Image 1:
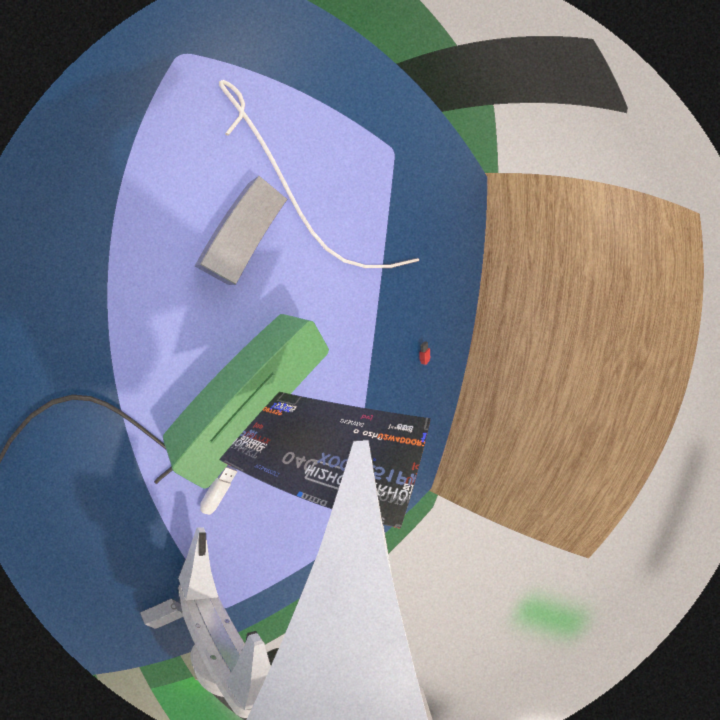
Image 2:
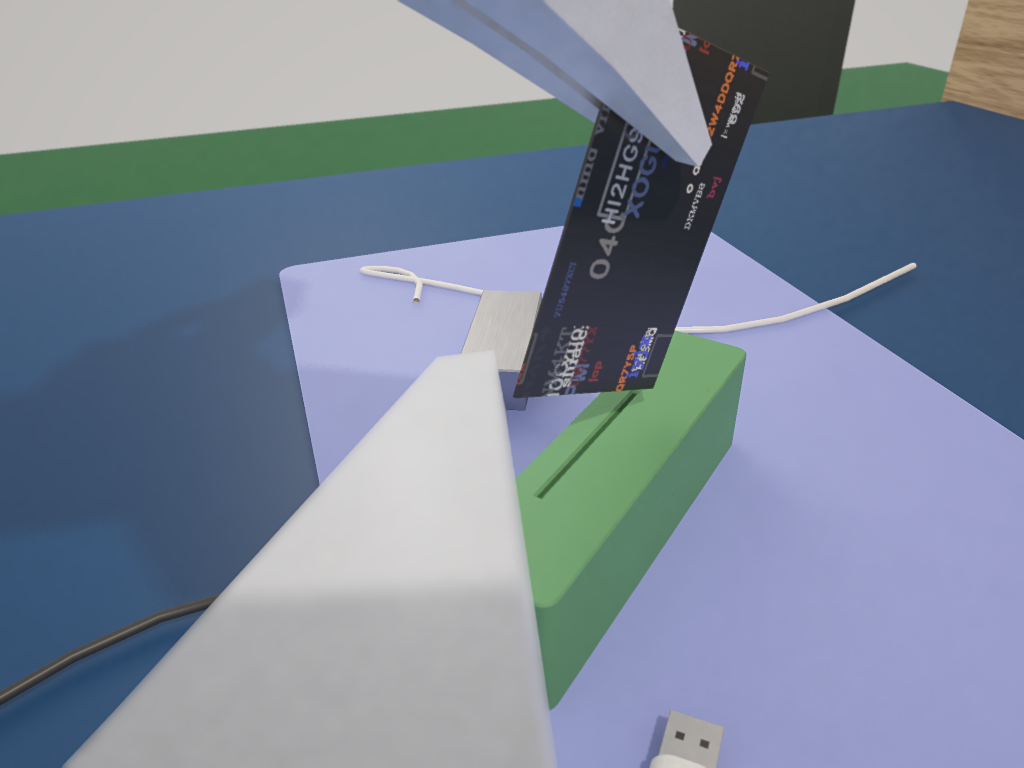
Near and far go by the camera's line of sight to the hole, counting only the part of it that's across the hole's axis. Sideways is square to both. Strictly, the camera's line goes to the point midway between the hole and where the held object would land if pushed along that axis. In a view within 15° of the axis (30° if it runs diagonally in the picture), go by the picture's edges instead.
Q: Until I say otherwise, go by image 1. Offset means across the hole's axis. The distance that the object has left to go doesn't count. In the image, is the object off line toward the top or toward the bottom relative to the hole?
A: Toward the bottom
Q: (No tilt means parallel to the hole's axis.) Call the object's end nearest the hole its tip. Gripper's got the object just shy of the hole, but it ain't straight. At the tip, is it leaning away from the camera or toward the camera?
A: Toward
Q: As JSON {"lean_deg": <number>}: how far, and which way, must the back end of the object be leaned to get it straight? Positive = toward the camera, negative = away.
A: {"lean_deg": 7}
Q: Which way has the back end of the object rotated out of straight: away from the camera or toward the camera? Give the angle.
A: Away from the camera, 7°
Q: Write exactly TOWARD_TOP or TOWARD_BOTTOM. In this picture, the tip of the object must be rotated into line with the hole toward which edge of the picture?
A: TOWARD_TOP
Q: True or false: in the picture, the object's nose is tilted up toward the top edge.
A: False
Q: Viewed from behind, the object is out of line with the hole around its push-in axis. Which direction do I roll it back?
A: Counterclockwise
